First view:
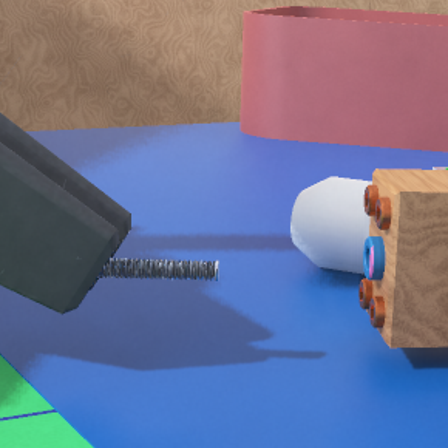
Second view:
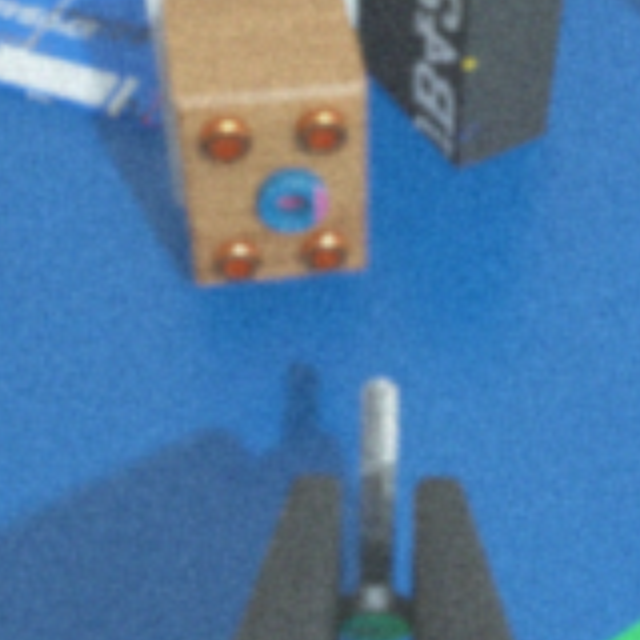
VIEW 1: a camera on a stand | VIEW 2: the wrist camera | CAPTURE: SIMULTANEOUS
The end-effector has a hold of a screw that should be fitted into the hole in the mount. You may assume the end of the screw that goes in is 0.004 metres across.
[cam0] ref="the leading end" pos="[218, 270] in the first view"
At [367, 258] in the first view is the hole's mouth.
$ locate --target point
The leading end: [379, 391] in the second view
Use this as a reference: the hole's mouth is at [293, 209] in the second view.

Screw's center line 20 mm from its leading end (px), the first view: [110, 267]
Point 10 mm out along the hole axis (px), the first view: [317, 258]
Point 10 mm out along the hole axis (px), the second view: [303, 267]
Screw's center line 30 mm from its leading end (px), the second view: [375, 626]
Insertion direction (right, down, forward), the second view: [-0.17, -0.79, 0.59]
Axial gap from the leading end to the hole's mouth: 30 mm
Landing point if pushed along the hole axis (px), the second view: [342, 208]
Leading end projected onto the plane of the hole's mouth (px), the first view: [373, 270]
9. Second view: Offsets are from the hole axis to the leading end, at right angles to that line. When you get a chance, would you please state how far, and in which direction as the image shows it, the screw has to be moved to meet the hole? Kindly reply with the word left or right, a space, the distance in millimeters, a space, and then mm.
left 6 mm
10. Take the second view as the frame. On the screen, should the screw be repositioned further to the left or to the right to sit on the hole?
It should be repositioned further to the left.
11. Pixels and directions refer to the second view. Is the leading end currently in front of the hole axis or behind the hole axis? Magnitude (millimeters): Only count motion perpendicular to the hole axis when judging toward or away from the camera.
Behind, 1 mm
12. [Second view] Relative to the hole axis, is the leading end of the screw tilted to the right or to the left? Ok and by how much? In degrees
Right, 10 degrees
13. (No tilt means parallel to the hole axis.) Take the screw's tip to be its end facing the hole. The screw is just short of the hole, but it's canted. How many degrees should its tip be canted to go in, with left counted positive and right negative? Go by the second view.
+10°
